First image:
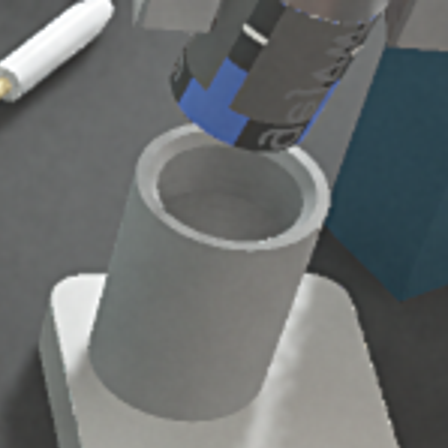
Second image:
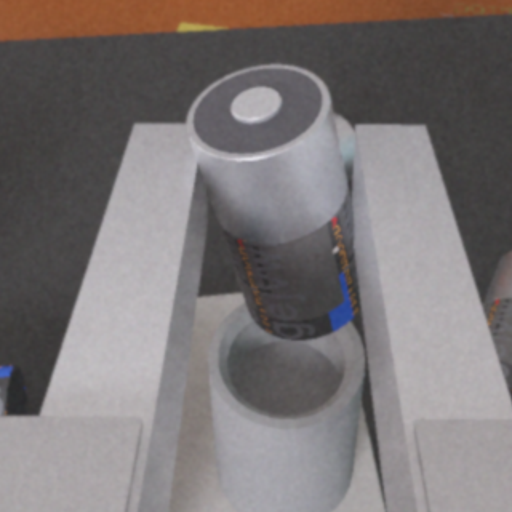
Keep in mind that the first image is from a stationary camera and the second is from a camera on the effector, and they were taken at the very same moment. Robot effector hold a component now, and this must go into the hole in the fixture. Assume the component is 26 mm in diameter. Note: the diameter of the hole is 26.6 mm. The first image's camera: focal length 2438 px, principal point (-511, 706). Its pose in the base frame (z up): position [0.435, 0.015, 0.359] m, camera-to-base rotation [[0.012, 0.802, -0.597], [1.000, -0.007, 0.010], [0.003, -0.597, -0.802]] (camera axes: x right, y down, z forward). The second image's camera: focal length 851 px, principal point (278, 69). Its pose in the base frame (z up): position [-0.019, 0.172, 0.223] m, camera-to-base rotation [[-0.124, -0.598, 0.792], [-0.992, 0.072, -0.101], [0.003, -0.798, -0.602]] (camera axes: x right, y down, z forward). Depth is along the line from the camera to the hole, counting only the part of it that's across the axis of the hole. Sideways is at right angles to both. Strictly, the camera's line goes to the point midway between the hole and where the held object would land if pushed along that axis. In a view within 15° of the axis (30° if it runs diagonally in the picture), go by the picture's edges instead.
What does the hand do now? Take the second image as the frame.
Swing the component's tail end 11° right, pivoting on its leading end. Move the component 4 mm left and 2 mm to the near side. Then push it straight in.
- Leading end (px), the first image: (239, 101)
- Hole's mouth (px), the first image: (232, 184)
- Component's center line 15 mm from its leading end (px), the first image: (277, 35)
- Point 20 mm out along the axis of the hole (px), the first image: (260, 97)
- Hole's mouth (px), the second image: (286, 355)
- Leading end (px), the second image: (306, 289)
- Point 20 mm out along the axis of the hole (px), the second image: (287, 298)
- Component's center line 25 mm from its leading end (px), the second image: (283, 206)
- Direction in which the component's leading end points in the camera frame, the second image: [0.19, 0.79, 0.58]
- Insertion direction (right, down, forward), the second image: [0.00, 0.80, 0.60]
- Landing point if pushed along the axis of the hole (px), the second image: (304, 347)
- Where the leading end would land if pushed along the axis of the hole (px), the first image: (211, 190)

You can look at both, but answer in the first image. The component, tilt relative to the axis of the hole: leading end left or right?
Left

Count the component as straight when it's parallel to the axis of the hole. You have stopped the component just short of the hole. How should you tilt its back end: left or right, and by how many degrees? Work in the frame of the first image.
Left, 11°
